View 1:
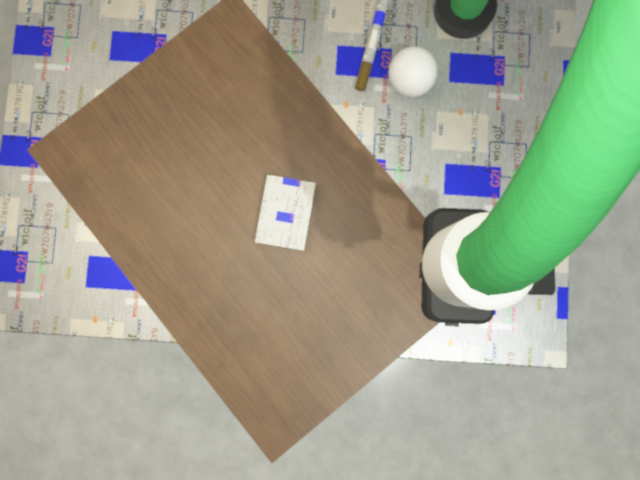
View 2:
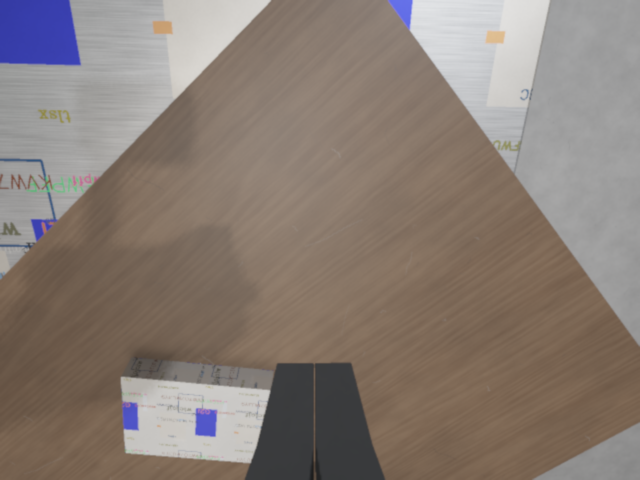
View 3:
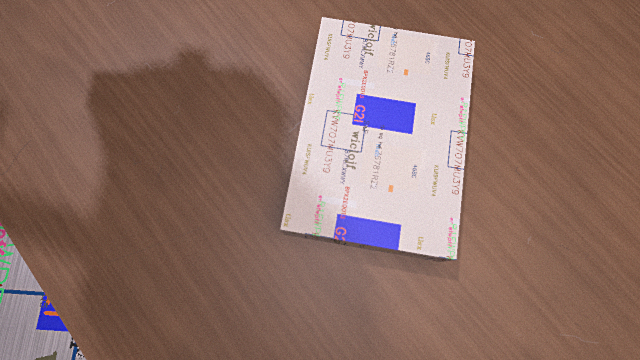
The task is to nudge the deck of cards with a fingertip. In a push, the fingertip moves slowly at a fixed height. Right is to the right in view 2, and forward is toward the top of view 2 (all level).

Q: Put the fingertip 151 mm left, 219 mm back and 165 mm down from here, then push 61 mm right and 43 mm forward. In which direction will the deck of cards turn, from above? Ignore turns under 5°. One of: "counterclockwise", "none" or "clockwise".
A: clockwise
